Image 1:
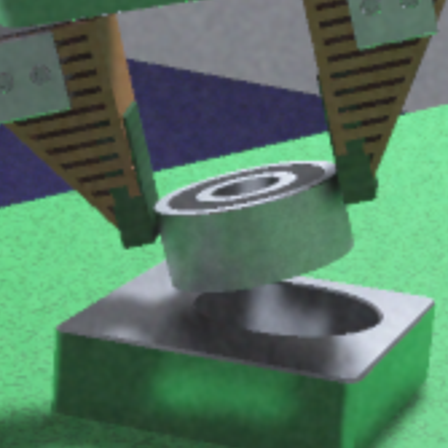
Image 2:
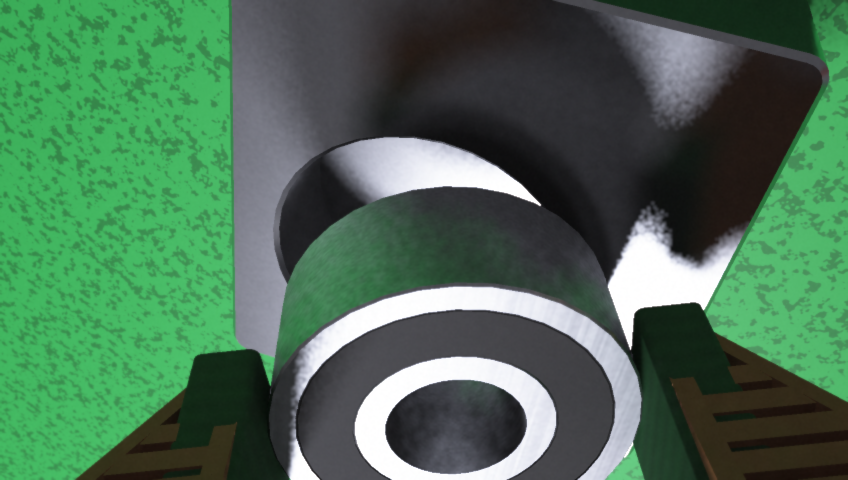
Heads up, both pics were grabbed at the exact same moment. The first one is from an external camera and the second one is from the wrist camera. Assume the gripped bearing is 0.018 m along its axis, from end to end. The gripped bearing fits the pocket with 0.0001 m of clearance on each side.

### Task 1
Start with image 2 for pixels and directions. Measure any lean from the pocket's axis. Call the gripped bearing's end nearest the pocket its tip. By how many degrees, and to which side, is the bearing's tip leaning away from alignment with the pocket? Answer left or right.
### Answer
16 degrees, left
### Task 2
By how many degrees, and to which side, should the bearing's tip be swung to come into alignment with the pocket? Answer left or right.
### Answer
16 degrees, right
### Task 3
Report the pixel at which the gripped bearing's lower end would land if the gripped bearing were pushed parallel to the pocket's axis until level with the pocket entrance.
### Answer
[462, 274]
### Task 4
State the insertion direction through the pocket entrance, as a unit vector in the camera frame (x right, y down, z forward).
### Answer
[0.25, -0.60, 0.76]
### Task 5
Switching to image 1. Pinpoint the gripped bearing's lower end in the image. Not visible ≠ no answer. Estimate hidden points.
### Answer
[262, 262]
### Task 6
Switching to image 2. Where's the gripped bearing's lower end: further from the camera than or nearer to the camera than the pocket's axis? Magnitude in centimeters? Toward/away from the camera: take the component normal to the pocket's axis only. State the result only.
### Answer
0.22 cm nearer
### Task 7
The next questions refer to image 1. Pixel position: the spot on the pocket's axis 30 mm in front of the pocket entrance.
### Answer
[299, 176]
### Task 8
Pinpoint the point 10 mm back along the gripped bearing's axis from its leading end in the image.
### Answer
[253, 219]
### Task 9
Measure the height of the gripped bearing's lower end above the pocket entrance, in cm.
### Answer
0.98
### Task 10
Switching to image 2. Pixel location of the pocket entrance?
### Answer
[418, 270]
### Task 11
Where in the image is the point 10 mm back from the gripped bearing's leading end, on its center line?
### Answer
[451, 379]
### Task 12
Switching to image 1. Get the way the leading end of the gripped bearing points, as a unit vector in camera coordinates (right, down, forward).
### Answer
[0.21, 0.94, 0.27]
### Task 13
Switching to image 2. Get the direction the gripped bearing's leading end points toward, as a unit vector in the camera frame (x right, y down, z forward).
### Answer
[-0.04, -0.59, 0.80]
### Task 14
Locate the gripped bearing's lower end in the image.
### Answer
[445, 322]
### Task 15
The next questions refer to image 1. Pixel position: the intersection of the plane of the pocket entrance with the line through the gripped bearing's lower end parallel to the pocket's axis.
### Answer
[259, 304]
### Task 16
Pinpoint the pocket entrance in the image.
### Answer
[287, 307]
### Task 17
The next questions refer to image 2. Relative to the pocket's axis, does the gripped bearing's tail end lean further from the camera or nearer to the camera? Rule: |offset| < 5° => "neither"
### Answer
Nearer
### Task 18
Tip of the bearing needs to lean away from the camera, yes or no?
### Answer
No
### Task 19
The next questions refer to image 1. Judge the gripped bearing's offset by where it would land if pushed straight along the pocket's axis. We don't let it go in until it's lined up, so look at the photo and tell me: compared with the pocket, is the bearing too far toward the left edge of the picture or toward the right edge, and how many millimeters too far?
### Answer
Toward the left edge, 6.3 mm
